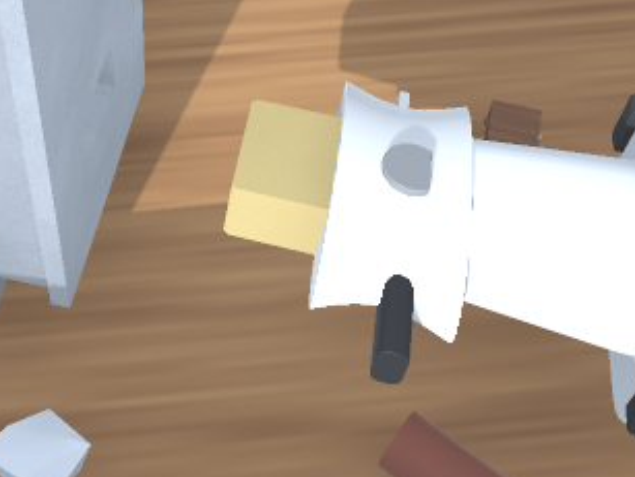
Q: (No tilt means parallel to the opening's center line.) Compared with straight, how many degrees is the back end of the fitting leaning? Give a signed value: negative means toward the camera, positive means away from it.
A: +3°
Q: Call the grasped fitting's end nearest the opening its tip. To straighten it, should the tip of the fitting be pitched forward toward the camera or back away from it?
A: The tip should be pitched back away from the camera.
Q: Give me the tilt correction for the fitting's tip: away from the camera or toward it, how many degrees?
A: Away from the camera, 3°
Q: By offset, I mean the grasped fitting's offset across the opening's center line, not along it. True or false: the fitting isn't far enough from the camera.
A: True
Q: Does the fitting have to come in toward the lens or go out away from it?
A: out
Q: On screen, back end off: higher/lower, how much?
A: Lower, 2°
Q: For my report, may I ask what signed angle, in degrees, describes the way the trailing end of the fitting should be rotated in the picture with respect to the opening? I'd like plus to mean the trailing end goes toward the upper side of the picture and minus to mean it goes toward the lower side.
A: +2°
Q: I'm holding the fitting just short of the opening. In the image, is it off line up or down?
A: down
